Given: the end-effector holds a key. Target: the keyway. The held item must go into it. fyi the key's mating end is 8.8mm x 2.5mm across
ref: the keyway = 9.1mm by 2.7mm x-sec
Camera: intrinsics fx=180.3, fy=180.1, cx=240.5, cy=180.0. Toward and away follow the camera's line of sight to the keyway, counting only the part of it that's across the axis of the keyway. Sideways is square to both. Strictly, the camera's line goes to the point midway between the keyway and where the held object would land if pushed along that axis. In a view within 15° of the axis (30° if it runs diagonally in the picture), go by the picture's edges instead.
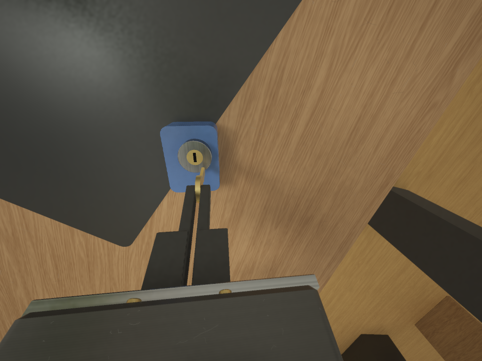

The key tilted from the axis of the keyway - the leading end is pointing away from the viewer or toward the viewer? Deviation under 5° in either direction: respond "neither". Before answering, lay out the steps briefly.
If it were straight, the key would be seen about 23° from end-on
It's seen about 23° from end-on
Its back end leans 23 - 23 = 0°
=> neither
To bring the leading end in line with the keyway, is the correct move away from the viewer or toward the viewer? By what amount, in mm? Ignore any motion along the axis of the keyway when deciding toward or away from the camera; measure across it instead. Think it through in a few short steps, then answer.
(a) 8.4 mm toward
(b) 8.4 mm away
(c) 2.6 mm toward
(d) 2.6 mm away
Leading end at [203, 170], keyway at [194, 157]
Gap along the axis ≈ 3.7 mm
Pushed straight in, it lands at [203, 169]
Its miss has a component of 8.3 px away from the viewer
Scale that way ≈ 0.99 px/mm
Offset = 8.3 / 0.99 = 8.4 mm
=> a
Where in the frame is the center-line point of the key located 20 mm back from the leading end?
[201, 179]
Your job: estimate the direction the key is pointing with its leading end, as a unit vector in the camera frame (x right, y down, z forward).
[-0.11, -0.42, 0.90]
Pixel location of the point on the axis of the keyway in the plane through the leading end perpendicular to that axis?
[194, 158]
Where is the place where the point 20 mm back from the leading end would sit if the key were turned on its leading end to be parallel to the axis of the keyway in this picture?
[201, 179]
